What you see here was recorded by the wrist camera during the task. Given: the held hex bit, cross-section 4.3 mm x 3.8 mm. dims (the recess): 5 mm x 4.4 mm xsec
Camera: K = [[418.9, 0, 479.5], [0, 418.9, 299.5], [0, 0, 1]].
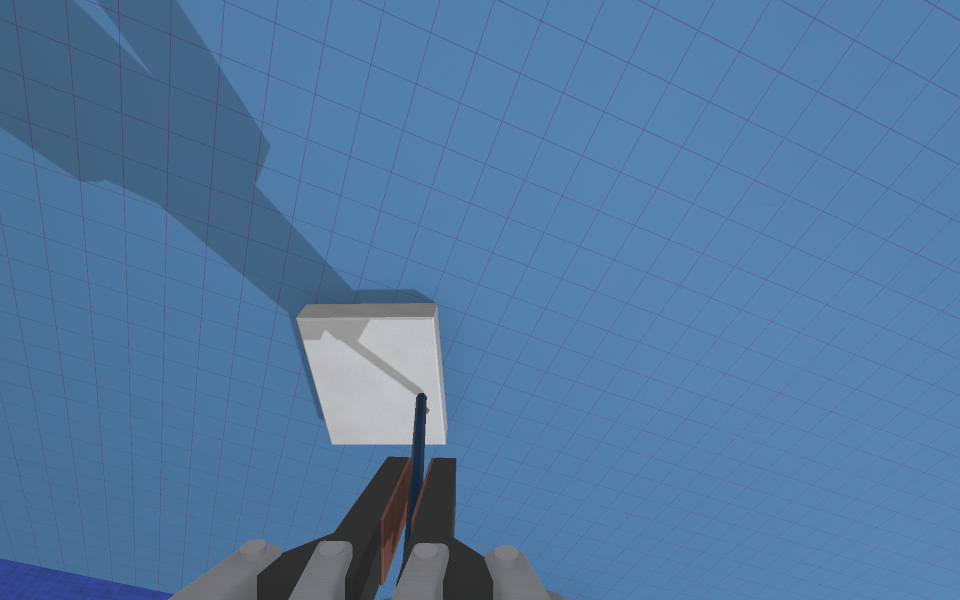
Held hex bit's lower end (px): (421, 396)
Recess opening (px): (423, 410)
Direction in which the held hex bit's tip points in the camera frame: [-0.09, -0.36, 0.93]
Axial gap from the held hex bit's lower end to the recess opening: 1.6 mm
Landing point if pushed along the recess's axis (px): (422, 394)
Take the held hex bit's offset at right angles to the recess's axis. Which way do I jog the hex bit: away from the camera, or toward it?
away
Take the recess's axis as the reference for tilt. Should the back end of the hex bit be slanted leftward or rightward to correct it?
It should be slanted leftward.
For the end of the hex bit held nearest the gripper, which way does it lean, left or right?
right
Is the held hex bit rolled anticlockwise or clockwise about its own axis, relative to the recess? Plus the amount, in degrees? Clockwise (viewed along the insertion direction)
Can't tell exactly from this view: somewhere between 6° clockwise and 25° anticlockwise. I'd look again from closer, or from another side.
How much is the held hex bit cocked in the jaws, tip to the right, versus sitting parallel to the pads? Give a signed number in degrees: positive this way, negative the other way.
-7
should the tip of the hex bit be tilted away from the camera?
no
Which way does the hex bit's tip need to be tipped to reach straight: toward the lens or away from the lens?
Toward the lens, by 9°.
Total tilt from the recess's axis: 11°
